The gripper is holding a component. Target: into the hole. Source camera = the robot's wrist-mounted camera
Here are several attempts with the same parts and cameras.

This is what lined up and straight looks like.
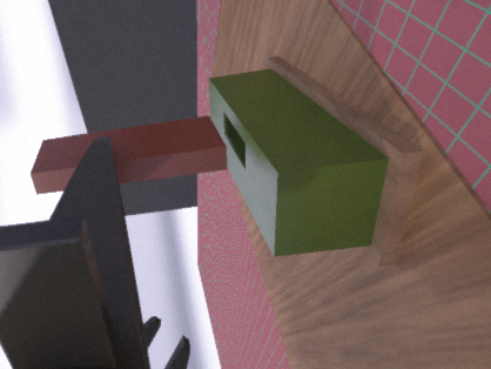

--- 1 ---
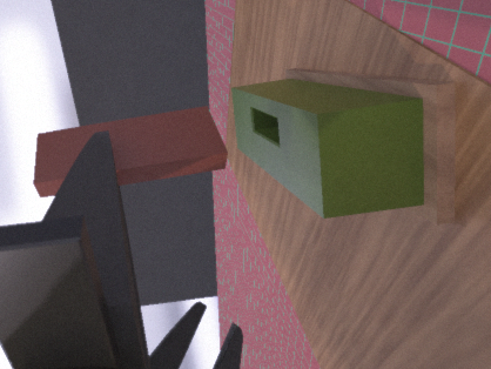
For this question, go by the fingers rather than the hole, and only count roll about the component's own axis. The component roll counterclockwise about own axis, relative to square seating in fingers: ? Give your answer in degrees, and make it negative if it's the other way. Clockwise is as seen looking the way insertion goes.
-19
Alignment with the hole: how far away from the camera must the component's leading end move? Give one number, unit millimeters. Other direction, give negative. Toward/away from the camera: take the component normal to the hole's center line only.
2.3
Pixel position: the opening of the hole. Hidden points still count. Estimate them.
(263, 125)
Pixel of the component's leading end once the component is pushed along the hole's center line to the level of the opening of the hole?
(266, 128)

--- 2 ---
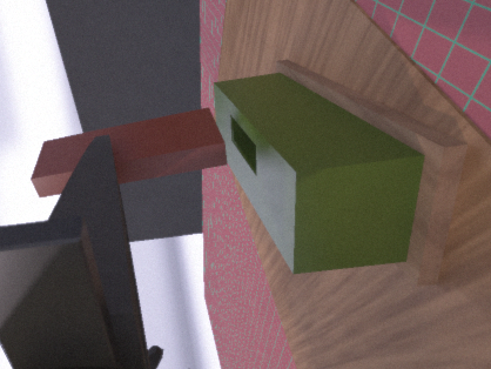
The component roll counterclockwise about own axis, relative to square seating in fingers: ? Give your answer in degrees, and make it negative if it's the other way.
-4
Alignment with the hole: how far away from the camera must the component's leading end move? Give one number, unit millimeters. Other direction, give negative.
-12.0
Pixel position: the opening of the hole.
(242, 142)
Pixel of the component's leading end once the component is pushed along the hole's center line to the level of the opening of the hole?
(234, 131)

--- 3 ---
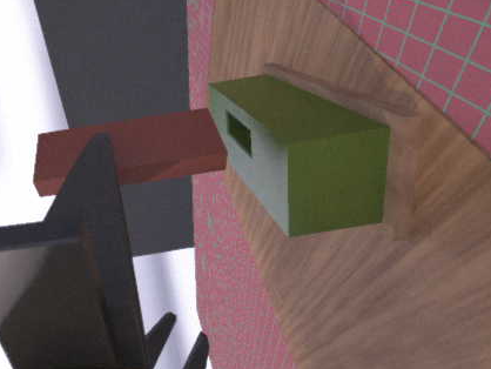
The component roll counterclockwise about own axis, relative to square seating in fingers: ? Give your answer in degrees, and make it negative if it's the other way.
-16
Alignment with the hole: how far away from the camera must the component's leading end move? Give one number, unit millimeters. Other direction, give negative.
2.5
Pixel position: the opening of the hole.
(237, 132)
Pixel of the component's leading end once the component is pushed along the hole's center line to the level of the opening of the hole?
(239, 133)

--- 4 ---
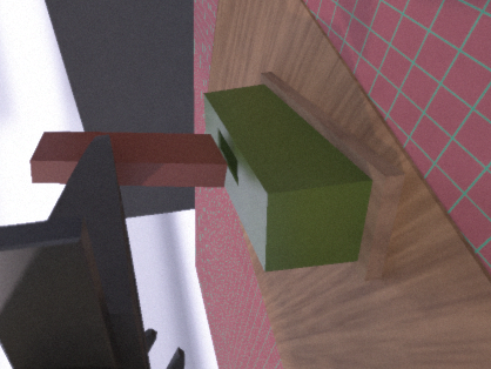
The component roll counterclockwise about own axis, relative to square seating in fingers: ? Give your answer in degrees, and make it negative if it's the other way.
3
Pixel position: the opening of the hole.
(227, 154)
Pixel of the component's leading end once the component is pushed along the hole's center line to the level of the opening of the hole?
(228, 157)
